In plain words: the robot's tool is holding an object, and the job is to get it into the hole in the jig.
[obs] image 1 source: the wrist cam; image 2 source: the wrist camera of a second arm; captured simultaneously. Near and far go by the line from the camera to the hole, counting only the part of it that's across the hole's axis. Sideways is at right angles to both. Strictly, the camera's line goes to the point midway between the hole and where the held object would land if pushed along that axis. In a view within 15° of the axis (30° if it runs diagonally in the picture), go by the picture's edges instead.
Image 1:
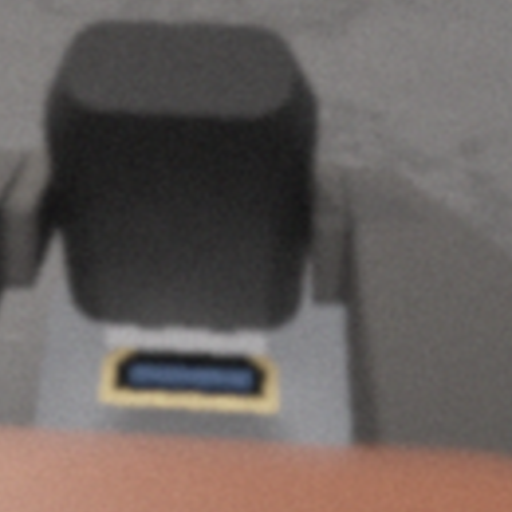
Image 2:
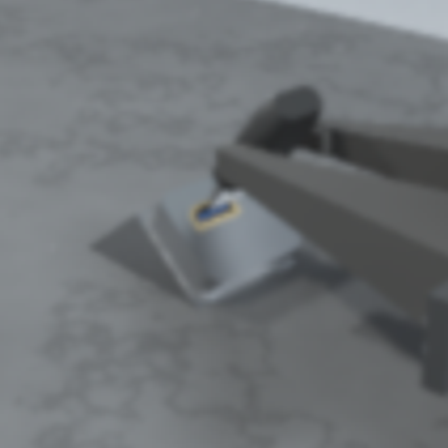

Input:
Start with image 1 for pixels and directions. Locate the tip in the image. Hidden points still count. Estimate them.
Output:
[188, 328]
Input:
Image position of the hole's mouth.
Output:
[190, 372]
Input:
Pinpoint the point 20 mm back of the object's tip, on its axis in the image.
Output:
[184, 215]
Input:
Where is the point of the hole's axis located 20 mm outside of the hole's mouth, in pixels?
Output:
[186, 270]
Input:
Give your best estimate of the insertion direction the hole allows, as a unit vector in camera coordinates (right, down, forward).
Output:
[0.03, 0.55, 0.83]
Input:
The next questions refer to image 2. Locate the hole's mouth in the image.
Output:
[213, 210]
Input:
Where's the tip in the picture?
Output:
[227, 192]
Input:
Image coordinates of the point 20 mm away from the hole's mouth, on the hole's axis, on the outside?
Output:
[245, 170]
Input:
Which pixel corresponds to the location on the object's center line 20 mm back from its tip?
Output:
[260, 150]
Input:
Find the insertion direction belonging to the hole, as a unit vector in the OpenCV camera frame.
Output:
[-0.31, 0.59, 0.74]
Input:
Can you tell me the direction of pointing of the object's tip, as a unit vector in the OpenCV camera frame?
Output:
[-0.32, 0.59, 0.74]
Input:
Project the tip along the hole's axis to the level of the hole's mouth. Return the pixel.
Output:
[213, 210]
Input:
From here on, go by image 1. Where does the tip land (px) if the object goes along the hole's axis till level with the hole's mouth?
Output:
[189, 372]
